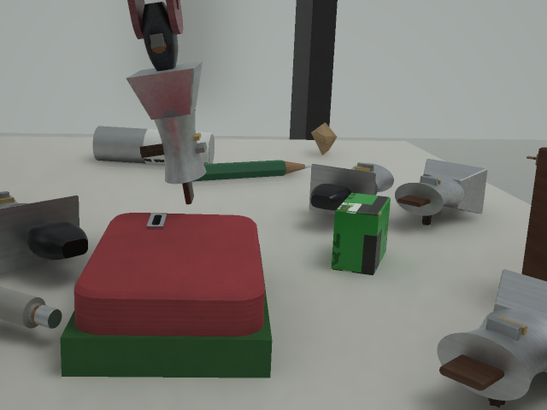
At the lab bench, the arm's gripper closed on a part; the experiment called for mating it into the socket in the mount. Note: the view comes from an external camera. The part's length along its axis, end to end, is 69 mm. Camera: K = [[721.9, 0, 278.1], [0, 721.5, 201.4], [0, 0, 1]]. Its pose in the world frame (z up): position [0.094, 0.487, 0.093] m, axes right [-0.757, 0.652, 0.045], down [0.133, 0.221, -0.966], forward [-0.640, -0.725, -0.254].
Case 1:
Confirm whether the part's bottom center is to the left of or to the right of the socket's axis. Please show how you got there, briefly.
Bottom at (190, 200), socket at (156, 219)
Gap along the axis ≈ 2.5 mm
Pushed straight in, it lands at (190, 207)
Its miss has a component of 33.0 px to the right
Scale that way ≈ 2.91 px/mm
Offset = 33.0 / 2.91 = 11.3 mm
Answer: Right
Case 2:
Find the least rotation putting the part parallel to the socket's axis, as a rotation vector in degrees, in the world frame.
[-7, -8, 0]
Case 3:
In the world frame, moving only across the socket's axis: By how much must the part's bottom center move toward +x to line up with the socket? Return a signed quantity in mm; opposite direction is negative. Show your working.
Move to the right ≈ -11.3 mm, along [-0.84, 0.54, 0.00]
Move away from the viewer ≈ -16.3 mm, along [-0.54, -0.84, 0.00]
x: -11.3 × -0.84 + -16.3 × -0.54 = 18.3 mm
Answer: 18.3
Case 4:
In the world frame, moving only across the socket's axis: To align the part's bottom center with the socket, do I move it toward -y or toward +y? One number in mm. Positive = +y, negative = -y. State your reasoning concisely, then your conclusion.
Move to the right ≈ -11.3 mm, along [-0.84, 0.54, 0.00]
Move away from the viewer ≈ -16.3 mm, along [-0.54, -0.84, 0.00]
y: -11.3 × 0.54 + -16.3 × -0.84 = 7.6 mm
Answer: 7.6
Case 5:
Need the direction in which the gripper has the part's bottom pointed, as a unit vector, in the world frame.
[-0.15, 0.11, -0.98]
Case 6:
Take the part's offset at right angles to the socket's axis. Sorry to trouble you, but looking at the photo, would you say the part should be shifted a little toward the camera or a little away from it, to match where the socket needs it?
toward
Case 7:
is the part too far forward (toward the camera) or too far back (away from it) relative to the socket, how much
too far back, 16.3 mm
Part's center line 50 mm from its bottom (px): (164, 59)
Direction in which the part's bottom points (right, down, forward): [0.14, 0.96, 0.26]
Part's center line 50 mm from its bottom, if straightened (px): (192, 58)
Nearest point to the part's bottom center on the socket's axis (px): (156, 212)
